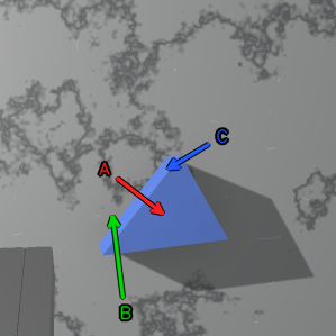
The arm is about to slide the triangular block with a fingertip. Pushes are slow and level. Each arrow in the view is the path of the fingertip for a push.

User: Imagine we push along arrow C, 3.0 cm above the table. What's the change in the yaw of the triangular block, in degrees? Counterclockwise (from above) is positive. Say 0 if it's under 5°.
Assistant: 29
